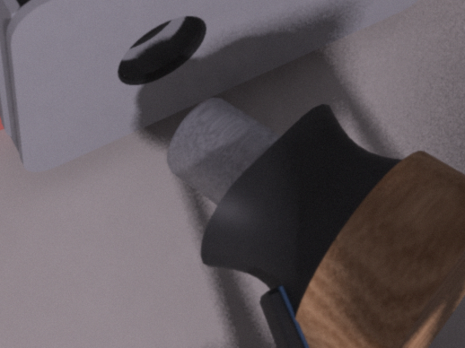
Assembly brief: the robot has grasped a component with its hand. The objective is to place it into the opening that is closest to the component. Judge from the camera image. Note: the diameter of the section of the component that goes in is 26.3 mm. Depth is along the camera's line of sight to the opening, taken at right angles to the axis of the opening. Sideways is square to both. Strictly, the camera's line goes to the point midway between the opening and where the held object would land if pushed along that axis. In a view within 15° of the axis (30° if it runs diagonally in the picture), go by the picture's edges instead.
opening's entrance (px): (162, 51)
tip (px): (195, 134)
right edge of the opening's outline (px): (202, 25)
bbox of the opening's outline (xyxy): [120, 18, 203, 83]
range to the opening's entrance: 25.0 cm
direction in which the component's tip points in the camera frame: [-0.70, -0.47, 0.54]
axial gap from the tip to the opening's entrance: 29.7 mm
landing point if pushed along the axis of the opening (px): (146, 60)
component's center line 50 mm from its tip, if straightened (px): (294, 282)
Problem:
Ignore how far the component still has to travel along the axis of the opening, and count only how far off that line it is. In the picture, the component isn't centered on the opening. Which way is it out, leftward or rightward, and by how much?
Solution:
Leftward, 5.7 mm
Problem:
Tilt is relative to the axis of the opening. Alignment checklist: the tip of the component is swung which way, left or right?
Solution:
left
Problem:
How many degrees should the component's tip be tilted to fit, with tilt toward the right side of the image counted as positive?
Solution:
20°
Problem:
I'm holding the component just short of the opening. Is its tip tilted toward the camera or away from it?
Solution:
Away from the camera.
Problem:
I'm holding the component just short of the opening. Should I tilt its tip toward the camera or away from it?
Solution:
Toward the camera.
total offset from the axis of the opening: 5.9 mm
